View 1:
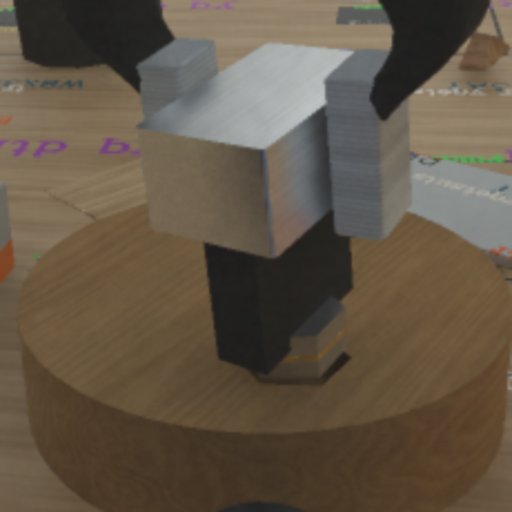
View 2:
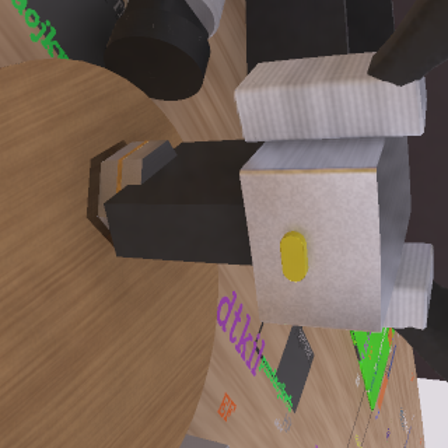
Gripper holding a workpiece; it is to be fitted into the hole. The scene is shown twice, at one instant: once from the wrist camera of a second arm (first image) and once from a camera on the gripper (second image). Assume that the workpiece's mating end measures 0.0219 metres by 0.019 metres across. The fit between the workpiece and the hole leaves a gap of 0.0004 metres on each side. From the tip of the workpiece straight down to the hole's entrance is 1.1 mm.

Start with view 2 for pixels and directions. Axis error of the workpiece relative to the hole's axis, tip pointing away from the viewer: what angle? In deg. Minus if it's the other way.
-5
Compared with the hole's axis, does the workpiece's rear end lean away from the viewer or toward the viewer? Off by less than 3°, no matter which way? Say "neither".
Away
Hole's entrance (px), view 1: [291, 356]
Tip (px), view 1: [291, 351]
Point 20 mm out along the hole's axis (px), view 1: [291, 265]
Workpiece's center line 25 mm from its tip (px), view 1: [280, 239]
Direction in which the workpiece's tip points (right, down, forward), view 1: [0.15, 0.90, 0.41]
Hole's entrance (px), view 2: [120, 194]
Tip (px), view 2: [124, 194]
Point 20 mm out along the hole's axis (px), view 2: [203, 193]
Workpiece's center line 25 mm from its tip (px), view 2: [237, 194]
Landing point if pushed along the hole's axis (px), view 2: [120, 194]
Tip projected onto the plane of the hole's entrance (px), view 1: [291, 356]
